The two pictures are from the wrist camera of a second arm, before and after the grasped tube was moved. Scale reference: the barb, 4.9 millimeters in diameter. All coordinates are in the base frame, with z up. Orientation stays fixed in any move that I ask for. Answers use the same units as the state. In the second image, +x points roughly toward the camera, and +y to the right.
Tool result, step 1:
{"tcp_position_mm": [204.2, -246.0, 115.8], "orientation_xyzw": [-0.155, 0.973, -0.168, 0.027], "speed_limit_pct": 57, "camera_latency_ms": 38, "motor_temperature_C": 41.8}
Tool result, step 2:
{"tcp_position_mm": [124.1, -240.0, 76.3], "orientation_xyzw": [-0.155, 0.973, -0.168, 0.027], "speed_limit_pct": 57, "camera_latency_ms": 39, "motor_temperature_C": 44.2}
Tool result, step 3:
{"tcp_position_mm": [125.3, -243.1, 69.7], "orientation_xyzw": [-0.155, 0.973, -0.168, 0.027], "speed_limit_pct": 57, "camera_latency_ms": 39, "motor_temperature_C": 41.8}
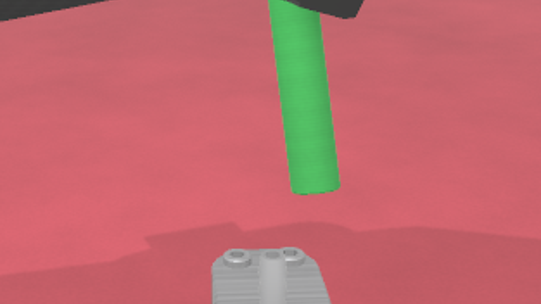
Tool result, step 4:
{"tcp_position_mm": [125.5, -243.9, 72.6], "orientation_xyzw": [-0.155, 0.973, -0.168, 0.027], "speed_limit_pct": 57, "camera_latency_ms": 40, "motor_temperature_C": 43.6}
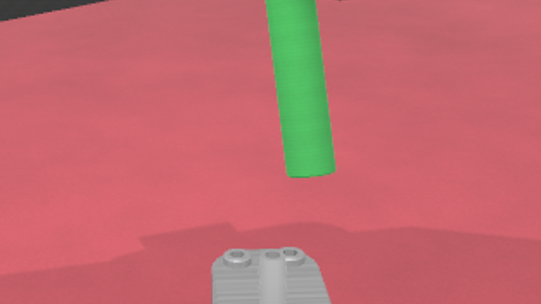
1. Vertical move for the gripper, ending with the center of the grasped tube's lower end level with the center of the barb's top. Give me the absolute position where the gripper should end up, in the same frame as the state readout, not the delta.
[125.5, -243.9, 56.9]
